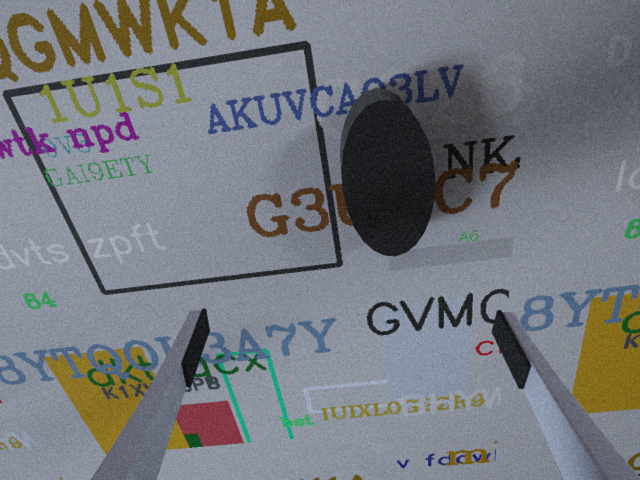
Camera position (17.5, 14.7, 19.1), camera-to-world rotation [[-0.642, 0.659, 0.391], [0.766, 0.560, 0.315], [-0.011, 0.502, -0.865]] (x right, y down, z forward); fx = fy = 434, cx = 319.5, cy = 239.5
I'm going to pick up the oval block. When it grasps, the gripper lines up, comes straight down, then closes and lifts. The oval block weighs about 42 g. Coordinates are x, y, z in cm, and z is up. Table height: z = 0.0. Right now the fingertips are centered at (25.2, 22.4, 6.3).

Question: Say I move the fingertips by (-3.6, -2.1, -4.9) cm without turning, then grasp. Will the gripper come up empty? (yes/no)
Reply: no
